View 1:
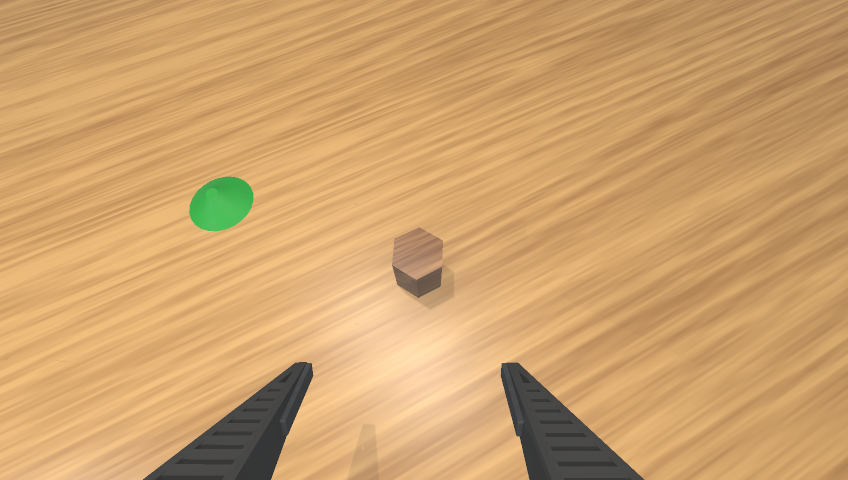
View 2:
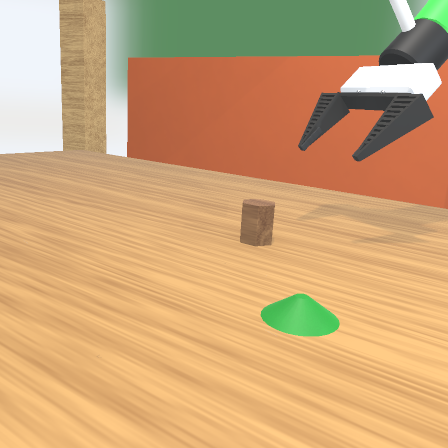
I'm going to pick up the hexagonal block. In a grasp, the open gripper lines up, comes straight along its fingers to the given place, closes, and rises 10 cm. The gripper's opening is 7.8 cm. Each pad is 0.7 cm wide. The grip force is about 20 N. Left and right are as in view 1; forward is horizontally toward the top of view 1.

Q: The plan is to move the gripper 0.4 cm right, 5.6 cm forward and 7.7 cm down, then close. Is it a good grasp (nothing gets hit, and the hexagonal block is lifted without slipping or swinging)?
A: No
